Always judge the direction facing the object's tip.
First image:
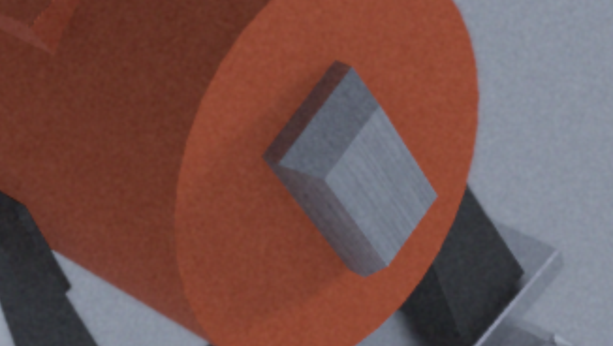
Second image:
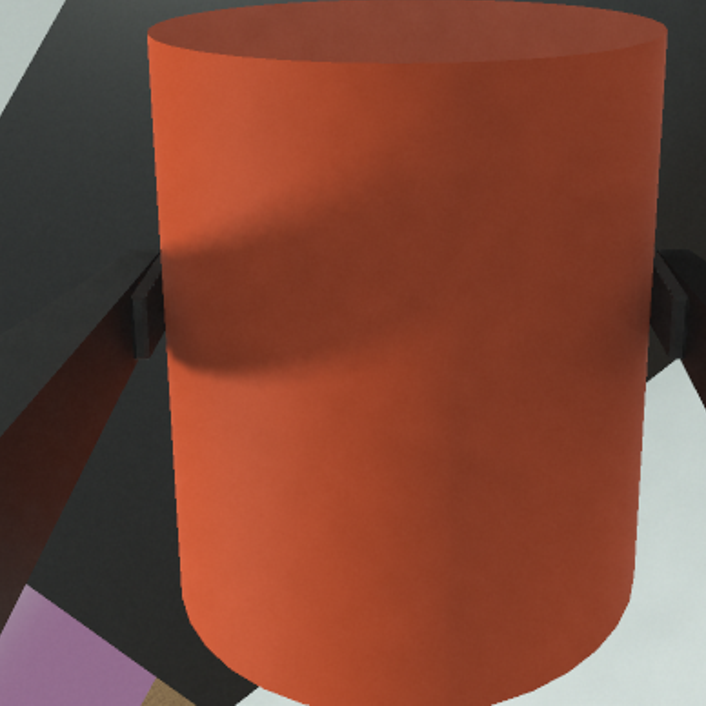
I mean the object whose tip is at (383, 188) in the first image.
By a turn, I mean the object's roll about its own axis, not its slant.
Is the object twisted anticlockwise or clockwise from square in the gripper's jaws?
anticlockwise

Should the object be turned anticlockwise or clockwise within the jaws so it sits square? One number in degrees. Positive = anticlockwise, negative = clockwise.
-11.7
